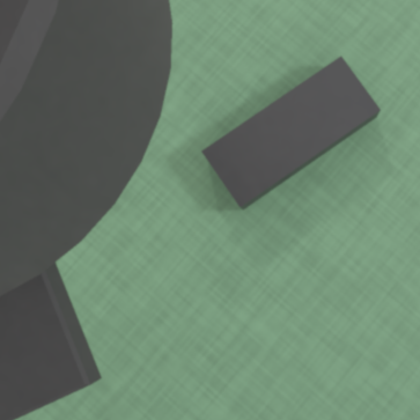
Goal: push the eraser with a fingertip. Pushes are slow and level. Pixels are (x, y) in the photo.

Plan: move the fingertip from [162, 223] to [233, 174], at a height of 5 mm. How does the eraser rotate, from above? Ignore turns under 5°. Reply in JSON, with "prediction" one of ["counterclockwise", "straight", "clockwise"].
{"prediction": "straight"}
